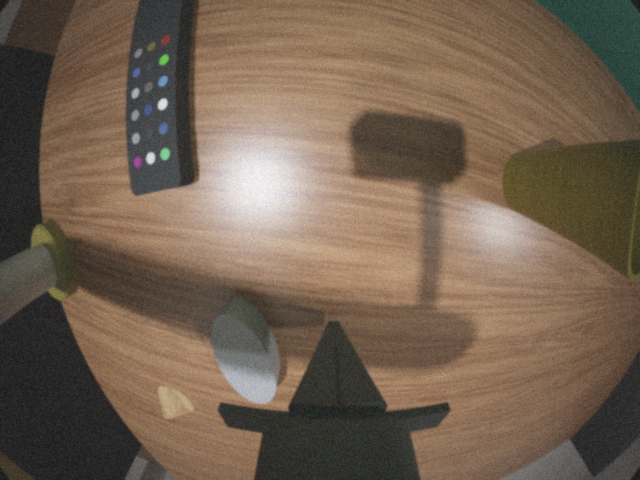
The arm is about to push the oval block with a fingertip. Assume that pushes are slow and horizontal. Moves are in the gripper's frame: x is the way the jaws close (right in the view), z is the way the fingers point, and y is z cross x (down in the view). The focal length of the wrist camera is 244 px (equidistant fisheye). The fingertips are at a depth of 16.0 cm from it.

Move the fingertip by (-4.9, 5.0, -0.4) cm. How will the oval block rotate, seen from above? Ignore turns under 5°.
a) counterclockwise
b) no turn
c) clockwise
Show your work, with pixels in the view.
The push goes from (333, 326) to (268, 370).
In the view, it goes mostly left.
The center of mass is at (248, 356).
The push's line passes below the center of mass.
Pushing left, below the center of mass, turns it clockwise.
Answer: c

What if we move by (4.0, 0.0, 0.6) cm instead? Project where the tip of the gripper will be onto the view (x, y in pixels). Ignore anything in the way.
(388, 321)

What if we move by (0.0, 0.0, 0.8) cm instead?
(332, 319)
